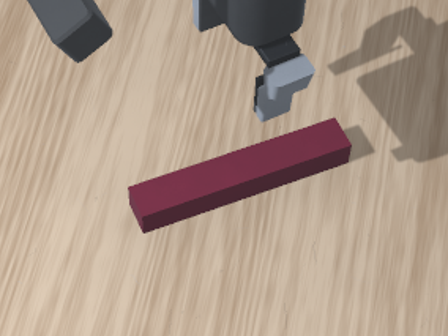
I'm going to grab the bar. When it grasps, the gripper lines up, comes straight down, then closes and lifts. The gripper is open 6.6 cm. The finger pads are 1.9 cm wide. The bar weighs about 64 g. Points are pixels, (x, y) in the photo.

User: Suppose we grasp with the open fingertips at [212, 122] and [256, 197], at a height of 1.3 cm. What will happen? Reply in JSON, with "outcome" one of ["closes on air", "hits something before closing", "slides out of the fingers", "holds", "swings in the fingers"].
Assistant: {"outcome": "holds"}
